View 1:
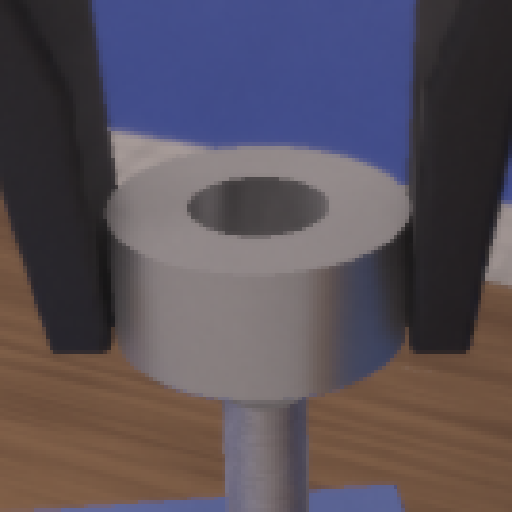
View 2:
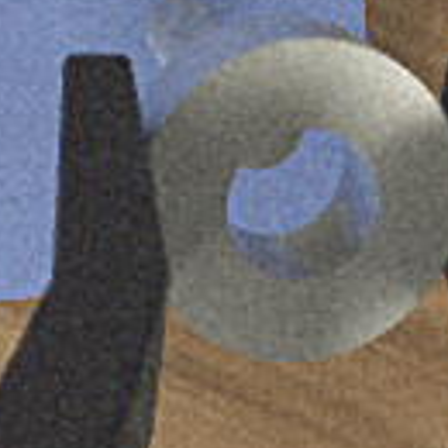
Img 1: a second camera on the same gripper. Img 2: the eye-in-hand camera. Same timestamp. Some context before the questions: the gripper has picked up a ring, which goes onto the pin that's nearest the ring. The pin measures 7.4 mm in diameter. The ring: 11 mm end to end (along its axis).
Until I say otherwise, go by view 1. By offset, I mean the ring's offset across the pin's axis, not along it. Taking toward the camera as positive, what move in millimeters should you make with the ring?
-1.6 mm
